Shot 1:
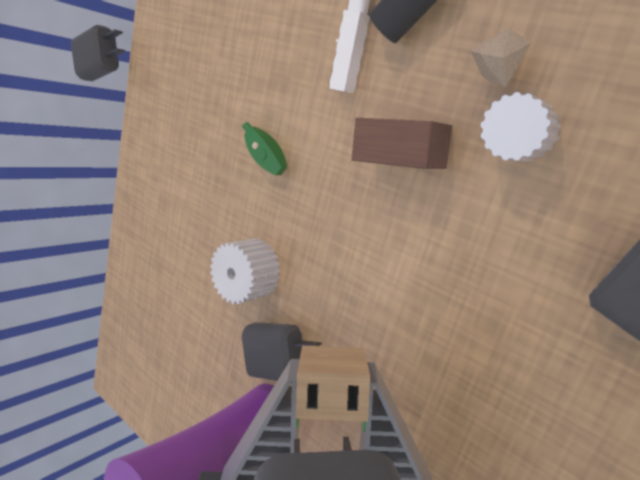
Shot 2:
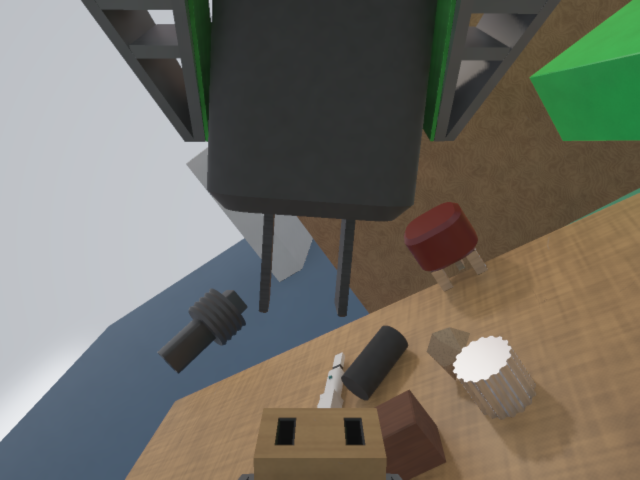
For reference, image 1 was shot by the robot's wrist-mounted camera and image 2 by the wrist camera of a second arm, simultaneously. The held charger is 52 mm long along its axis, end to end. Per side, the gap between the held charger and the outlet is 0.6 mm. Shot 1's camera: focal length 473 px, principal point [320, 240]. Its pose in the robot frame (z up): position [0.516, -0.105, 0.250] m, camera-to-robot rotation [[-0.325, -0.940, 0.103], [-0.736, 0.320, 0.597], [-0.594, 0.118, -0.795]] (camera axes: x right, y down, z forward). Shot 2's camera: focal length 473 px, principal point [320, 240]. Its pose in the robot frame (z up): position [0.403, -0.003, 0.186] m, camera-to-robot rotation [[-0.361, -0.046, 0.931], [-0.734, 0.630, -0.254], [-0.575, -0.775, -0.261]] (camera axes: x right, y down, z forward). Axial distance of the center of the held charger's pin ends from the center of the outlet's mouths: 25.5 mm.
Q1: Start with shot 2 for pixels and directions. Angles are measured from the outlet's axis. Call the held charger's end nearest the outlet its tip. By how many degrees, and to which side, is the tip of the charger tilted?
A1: 4° to the left
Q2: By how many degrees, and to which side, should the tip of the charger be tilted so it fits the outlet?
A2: 4° to the right
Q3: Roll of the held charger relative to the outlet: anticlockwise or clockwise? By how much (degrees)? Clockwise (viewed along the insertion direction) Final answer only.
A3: anticlockwise, 3°
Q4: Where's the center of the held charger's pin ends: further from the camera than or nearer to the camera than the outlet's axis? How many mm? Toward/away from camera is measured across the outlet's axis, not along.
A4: nearer, 3.1 mm
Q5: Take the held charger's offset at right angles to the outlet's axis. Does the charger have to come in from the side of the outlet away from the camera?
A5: No
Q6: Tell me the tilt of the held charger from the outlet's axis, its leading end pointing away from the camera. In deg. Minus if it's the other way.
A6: -2
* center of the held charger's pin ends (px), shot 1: [321, 448]
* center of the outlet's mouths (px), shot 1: [332, 397]
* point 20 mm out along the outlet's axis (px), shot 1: [333, 427]
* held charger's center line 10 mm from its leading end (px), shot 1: [324, 469]
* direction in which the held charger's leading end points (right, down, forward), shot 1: [-0.06, -0.05, 1.00]
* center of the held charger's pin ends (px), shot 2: [302, 308]
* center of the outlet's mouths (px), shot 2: [319, 430]
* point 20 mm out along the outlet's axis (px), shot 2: [319, 331]
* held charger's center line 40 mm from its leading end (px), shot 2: [320, 57]
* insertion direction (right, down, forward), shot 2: [0.00, 0.97, 0.23]
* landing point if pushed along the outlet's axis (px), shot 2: [303, 441]
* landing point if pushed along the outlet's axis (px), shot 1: [323, 406]
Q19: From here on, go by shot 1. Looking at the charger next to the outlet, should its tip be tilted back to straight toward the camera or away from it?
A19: Its tip should be tilted back toward the camera.
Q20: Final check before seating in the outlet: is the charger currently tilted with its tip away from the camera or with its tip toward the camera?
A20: It is tilted with its tip 2° away from the camera.
